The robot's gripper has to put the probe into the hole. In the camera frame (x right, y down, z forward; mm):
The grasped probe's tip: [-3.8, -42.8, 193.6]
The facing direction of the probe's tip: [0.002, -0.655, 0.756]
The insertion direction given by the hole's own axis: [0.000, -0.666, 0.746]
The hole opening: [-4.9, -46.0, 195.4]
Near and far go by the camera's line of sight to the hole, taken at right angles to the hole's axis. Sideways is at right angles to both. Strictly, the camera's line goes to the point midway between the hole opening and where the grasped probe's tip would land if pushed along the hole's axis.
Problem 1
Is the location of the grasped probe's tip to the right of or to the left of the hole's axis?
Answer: Right

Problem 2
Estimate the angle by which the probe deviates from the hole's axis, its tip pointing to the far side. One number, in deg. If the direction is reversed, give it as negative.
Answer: 1

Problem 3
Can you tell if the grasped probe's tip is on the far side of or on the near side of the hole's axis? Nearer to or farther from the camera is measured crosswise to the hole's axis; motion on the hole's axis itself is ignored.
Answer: Far side
